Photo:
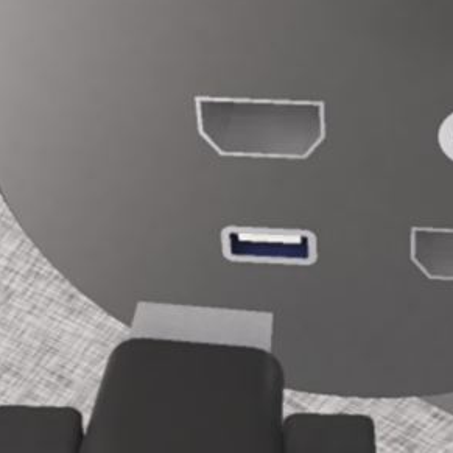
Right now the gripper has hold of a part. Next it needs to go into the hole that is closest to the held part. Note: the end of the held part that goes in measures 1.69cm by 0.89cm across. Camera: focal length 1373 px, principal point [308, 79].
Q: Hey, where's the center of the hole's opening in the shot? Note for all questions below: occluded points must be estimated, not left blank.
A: [261, 128]

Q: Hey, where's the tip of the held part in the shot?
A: [203, 338]

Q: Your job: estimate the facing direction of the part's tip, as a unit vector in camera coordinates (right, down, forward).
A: [0.00, -0.28, 0.96]

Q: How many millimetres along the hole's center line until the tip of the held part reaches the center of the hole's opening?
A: 38.5 mm

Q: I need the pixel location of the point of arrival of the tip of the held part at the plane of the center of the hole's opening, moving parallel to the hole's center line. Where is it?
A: [245, 145]

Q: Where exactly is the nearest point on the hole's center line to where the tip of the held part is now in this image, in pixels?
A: [220, 321]

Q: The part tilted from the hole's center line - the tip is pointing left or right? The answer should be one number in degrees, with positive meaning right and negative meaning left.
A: -1

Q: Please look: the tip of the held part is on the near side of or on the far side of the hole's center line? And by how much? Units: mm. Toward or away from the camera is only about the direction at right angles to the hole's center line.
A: far side, 3.9 mm

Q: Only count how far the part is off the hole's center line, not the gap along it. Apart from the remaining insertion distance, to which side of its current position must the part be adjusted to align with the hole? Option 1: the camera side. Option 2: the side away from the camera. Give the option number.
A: 1

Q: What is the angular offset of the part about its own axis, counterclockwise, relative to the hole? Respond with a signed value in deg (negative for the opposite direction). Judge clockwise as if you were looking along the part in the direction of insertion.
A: -6

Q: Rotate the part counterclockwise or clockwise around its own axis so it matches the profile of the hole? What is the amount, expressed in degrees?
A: counterclockwise, 6 degrees

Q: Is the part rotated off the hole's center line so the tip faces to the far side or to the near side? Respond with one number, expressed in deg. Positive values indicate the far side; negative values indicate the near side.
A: 22
